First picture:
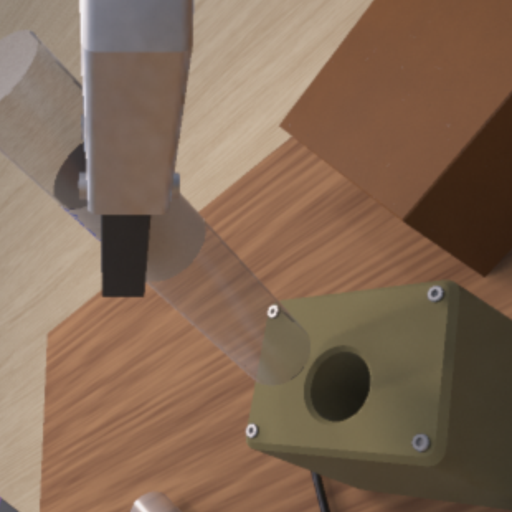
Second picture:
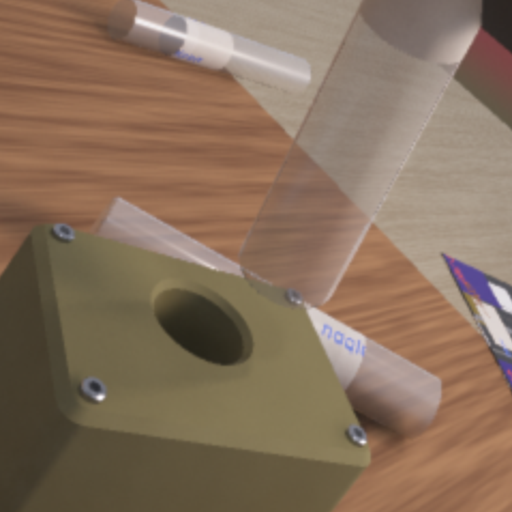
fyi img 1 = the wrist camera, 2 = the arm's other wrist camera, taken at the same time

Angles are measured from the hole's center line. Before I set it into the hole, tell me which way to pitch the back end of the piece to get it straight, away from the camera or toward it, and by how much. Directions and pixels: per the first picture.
Away from the camera by 12°
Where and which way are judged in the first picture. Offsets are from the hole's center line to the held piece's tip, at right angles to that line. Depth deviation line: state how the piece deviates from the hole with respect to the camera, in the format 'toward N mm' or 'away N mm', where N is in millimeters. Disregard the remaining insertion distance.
away 8.4 mm
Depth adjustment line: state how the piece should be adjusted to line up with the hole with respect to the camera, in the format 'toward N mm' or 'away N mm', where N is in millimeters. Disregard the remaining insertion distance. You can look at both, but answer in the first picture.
toward 8.4 mm
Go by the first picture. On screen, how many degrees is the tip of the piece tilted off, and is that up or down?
12°, down
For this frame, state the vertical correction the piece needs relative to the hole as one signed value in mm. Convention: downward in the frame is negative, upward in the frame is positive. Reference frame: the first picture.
-0.9 mm
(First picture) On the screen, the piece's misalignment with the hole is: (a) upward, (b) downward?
(a) upward
